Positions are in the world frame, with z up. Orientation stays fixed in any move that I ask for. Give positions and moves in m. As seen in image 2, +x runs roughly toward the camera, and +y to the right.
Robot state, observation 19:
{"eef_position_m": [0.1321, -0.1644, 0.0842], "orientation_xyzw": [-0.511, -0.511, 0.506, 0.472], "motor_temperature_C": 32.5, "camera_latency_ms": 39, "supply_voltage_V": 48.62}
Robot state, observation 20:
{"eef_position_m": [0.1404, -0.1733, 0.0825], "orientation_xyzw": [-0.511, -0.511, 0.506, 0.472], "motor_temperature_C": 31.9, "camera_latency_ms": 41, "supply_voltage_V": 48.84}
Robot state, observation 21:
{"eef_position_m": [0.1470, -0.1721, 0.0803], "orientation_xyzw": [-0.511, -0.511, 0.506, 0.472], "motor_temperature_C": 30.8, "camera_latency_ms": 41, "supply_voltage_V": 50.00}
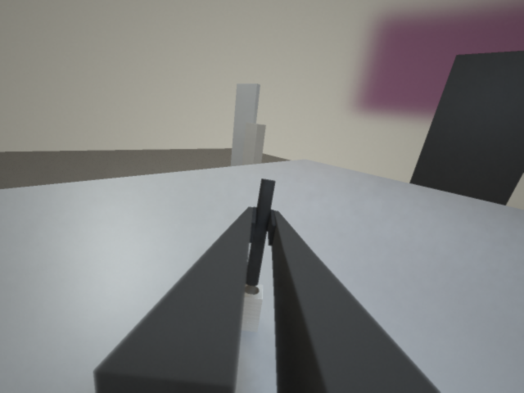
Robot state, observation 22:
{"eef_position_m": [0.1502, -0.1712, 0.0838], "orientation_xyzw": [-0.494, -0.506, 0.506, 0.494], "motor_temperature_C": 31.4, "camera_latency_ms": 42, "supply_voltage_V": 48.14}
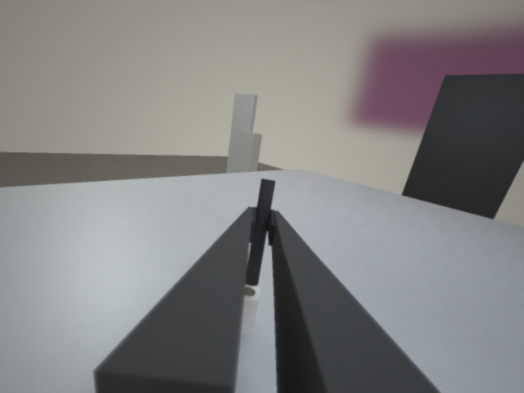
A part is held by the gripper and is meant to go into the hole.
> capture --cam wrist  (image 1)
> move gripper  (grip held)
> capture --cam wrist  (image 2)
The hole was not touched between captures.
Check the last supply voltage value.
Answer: 48.14 V
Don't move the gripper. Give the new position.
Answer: [0.1502, -0.1712, 0.0838]
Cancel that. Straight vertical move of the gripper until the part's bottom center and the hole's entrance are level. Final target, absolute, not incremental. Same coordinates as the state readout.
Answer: [0.1502, -0.1712, 0.0766]
